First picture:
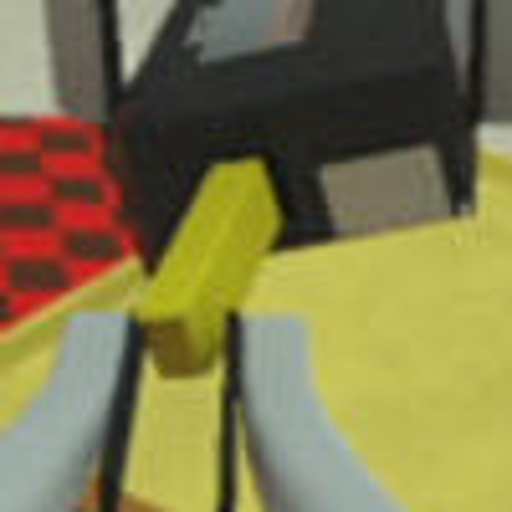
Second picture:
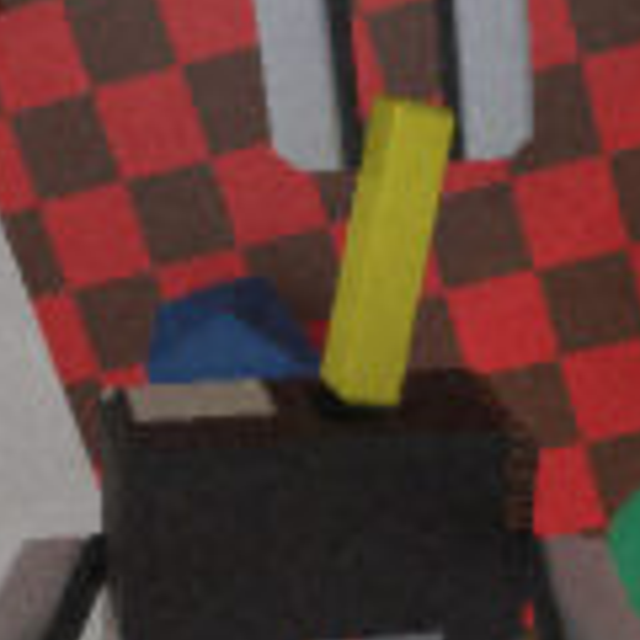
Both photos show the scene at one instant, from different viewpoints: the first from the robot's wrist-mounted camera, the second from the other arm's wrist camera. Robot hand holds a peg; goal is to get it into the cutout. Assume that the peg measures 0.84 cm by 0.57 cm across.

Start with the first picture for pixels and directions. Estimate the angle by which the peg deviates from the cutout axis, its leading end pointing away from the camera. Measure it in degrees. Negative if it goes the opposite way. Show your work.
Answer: If it were straight, the peg would be seen about 25° from end-on
It's seen about 38° from end-on
Its rear end leans 38 - 25 = 13° further from the camera, so its leading end points nearer to the camera
=> -13
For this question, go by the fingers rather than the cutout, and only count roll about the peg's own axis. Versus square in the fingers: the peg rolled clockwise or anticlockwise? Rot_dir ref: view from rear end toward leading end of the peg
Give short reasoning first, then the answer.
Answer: Across its leading end, its midline runs from [228, 194] to [268, 189]
Square in the fingers, that would run from [227, 188] to [269, 195]
So it's rolled about 19° anticlockwise
=> anticlockwise
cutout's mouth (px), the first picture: [261, 189]
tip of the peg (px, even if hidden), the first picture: [248, 192]
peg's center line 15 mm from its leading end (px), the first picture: [209, 271]
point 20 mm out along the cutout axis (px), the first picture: [237, 268]
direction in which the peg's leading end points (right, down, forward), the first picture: [0.24, -0.56, 0.80]
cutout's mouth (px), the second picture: [343, 403]
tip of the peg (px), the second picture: [357, 393]
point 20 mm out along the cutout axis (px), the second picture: [350, 201]
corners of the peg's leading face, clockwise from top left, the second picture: [325, 381], [372, 387], [391, 407], [343, 400]
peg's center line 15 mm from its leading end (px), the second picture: [388, 239]
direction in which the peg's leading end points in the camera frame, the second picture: [-0.19, 0.95, 0.23]
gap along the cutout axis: 1.1 mm
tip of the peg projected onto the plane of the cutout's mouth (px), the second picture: [357, 404]
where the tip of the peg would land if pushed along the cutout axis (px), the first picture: [249, 188]
